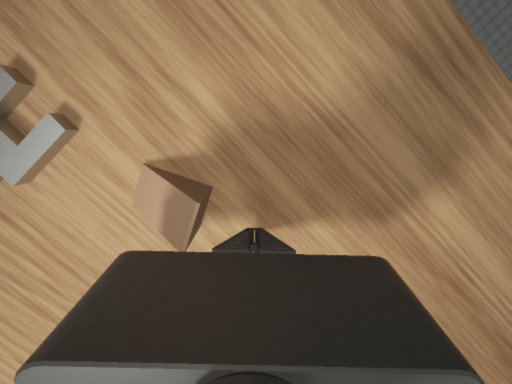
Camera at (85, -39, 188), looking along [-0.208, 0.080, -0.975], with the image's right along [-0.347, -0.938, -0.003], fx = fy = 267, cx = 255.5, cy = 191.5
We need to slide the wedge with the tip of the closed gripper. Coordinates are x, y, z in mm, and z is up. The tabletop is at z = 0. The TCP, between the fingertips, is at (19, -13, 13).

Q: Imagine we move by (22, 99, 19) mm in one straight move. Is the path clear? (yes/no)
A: no

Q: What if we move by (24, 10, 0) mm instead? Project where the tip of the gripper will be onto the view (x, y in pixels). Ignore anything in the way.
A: (228, 209)

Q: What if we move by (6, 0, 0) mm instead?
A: (251, 228)

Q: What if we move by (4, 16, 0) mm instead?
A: (231, 238)

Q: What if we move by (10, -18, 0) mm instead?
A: (273, 215)
